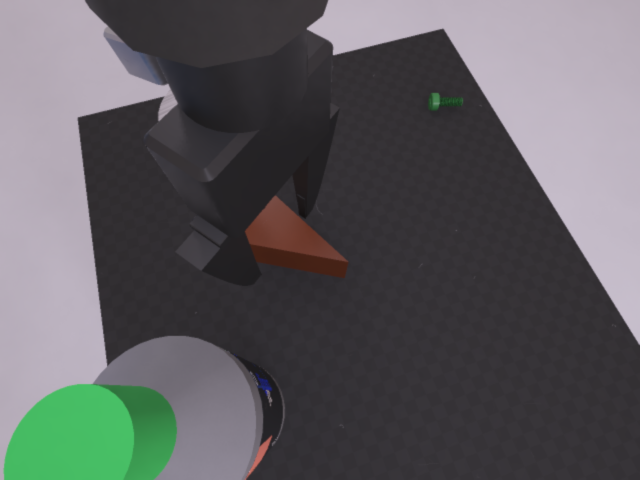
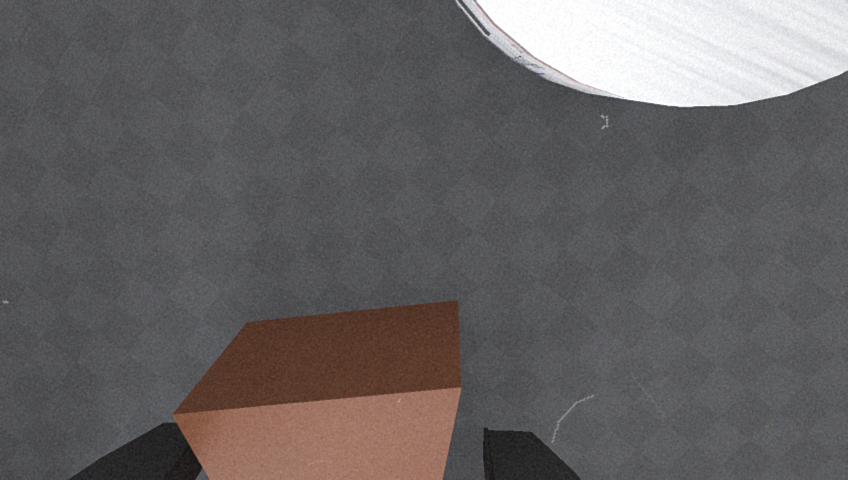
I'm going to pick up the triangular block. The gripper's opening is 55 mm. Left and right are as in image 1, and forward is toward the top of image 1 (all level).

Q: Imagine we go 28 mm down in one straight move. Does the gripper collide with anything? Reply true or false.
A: true
